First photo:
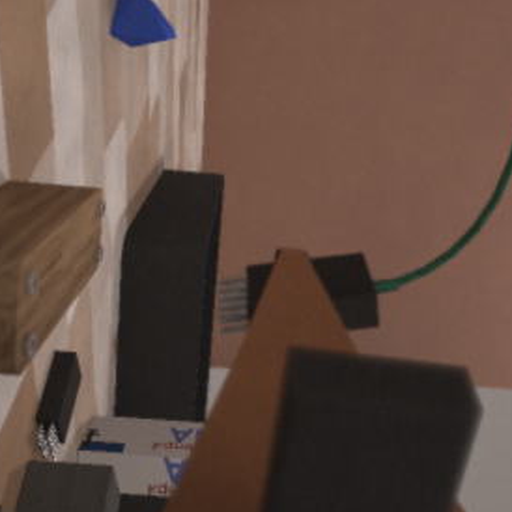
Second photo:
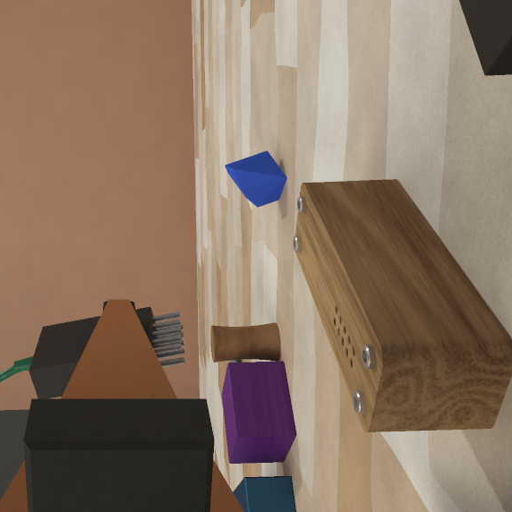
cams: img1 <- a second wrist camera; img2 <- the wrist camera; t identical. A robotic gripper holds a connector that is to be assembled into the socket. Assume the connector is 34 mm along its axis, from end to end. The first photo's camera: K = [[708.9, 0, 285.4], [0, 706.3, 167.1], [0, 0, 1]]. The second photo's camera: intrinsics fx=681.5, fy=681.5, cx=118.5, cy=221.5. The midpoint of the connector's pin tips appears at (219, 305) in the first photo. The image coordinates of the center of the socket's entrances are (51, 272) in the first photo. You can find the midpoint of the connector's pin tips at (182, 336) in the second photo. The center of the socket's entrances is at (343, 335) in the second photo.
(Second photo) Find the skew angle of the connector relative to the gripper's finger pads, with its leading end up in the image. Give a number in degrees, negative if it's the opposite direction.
14
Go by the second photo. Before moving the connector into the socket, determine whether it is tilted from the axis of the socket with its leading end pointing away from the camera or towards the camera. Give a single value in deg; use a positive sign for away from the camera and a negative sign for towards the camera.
-8
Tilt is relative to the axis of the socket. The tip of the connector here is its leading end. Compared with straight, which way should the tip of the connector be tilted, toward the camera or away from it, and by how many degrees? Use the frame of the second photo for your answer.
Away from the camera, 8°
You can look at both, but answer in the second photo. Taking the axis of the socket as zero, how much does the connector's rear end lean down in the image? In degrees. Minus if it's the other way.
8
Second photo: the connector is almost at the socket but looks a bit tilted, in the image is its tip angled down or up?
its tip is angled up.
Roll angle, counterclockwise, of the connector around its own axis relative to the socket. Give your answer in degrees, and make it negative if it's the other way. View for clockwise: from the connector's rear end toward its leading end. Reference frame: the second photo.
11
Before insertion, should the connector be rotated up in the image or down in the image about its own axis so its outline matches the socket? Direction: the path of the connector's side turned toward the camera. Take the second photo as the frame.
down
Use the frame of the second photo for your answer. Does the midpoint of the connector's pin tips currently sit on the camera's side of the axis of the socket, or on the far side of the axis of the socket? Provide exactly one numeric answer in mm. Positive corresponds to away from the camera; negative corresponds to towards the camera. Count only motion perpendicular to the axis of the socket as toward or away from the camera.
-4.3
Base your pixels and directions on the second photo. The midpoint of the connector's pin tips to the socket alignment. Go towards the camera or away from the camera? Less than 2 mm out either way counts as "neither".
away
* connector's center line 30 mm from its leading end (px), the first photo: (355, 289)
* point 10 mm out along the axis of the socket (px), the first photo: (97, 276)
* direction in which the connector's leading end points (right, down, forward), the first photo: [-0.99, 0.11, -0.02]
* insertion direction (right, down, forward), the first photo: [-1.00, -0.09, -0.05]
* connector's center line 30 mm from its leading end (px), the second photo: (54, 359)
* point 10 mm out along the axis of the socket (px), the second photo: (299, 337)
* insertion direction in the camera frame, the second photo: [1.00, -0.04, -0.03]
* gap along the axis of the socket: 37.2 mm
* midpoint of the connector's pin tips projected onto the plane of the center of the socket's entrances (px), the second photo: (348, 330)
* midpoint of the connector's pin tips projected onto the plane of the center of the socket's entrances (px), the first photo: (47, 292)
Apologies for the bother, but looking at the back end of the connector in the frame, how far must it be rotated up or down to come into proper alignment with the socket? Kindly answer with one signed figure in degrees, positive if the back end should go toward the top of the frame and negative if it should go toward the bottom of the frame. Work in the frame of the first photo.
-11°
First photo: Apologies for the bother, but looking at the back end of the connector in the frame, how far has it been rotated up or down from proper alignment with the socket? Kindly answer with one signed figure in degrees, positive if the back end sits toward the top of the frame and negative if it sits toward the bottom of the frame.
+11°
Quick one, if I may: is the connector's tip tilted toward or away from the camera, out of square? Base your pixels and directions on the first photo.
Away
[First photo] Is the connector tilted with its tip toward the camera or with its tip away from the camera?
It's tilted 4° with its tip away from the camera.
